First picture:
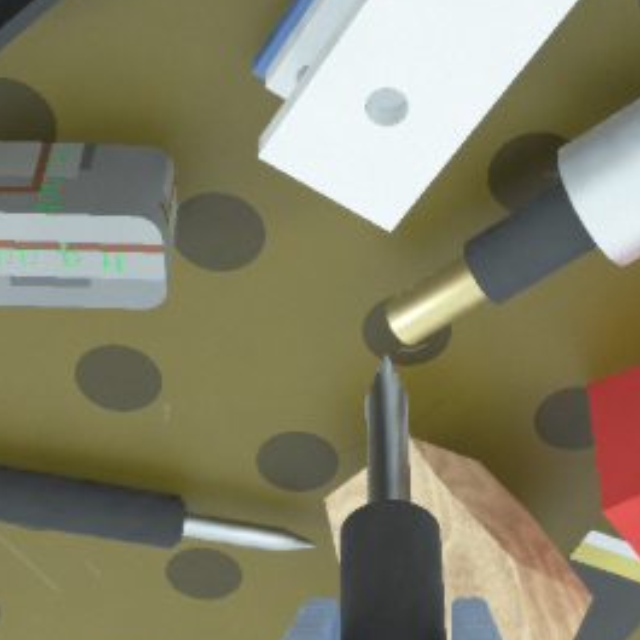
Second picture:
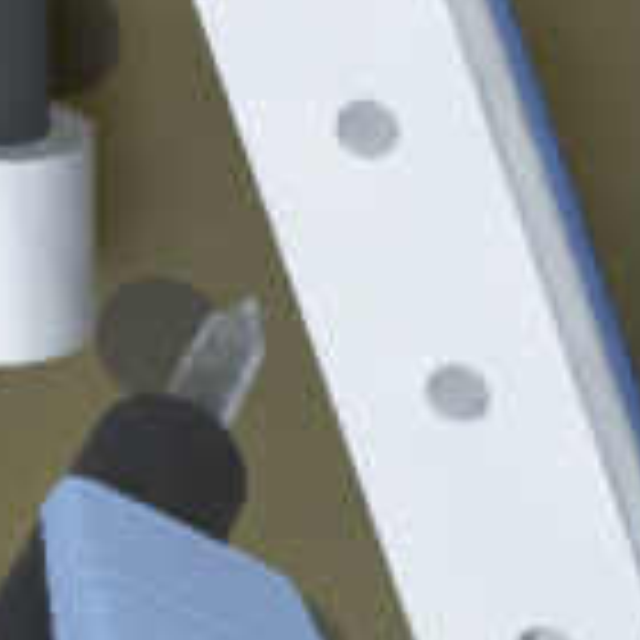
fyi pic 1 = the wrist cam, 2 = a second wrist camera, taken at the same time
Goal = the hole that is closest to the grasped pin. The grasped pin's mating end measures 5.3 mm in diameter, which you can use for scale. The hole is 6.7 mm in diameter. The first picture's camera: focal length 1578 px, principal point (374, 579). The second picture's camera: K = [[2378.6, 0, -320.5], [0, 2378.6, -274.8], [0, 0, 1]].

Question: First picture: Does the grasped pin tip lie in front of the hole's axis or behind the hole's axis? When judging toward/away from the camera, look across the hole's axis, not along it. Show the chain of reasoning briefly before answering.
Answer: The first picture: tip at (385, 357), hole at (386, 107)
The second picture: tip at (250, 303), hole at (367, 129)
Let g be the gap along the axis, d the offset away from the first picture's camera, and s the offset to the right in the first picture
s ≈ 0.1 mm
In the first picture it looks 31.4 mm out along the axis: 0.52 g + 0.86 d = 31.4
In the second picture it looks -4.1 mm across the axis (right is positive): -0.94 d - 0.35 s = -4.1
Solving: g = 53.2 mm, d = 4.3 mm
Answer: behind
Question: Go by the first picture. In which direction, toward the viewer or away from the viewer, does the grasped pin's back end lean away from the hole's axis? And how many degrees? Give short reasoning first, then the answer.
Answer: If it were straight, the grasped pin would be seen about 40° from end-on
It's seen about 41° from end-on
Its back end leans 41 - 40 = 1° away from the viewer, so its tip points toward the viewer
Answer: 1 deg away
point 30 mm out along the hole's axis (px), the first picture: (386, 223)
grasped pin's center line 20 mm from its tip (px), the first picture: (388, 466)
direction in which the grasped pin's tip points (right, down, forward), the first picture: [-0.01, -0.76, 0.65]
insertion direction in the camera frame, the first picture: [0.01, -0.74, 0.67]
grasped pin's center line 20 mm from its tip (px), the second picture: (199, 403)
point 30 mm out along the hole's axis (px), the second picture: (329, 234)
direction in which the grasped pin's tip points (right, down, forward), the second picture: [0.42, -0.18, 0.89]
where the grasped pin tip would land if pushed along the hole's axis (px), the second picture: (333, 102)
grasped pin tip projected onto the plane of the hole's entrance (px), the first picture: (387, 133)
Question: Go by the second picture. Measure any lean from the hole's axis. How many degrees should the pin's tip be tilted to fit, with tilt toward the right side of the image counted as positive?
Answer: -2°
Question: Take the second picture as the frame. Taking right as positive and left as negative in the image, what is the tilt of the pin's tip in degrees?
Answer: 2°
